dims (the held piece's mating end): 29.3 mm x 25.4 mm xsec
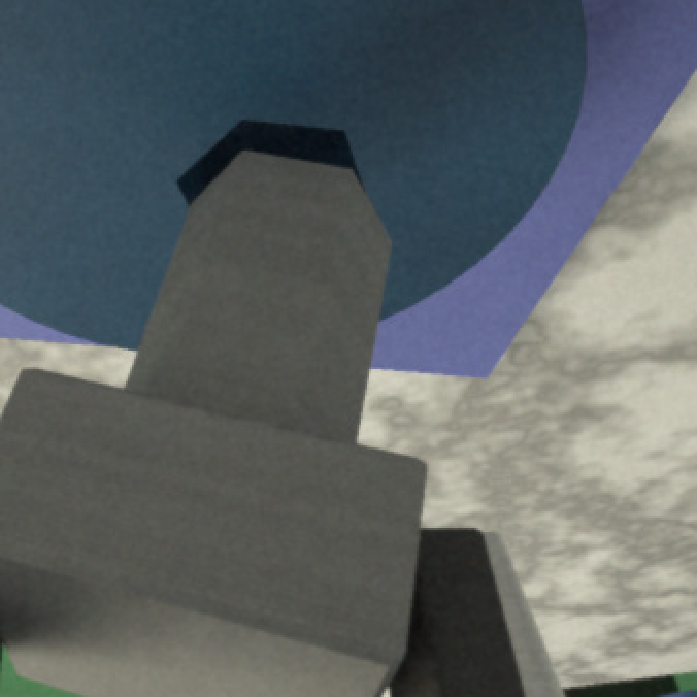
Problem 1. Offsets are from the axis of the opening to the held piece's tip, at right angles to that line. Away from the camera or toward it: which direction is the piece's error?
Toward the camera.
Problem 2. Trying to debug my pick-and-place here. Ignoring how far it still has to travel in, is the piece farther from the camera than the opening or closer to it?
Closer
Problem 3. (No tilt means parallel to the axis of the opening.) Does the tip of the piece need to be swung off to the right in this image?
No.
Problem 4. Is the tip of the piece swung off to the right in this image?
Yes.
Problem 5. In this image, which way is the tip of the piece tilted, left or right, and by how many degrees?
Right, 17 degrees
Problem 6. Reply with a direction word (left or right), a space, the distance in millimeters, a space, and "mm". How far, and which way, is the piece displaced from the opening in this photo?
right 2 mm
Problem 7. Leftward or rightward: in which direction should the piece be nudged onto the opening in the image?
Leftward
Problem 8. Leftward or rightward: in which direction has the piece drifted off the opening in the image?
Rightward
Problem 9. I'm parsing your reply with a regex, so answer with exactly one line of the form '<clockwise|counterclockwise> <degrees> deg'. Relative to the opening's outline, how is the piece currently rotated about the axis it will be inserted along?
counterclockwise 9 deg
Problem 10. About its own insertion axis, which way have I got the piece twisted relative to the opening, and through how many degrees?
Counterclockwise, through 9 degrees.
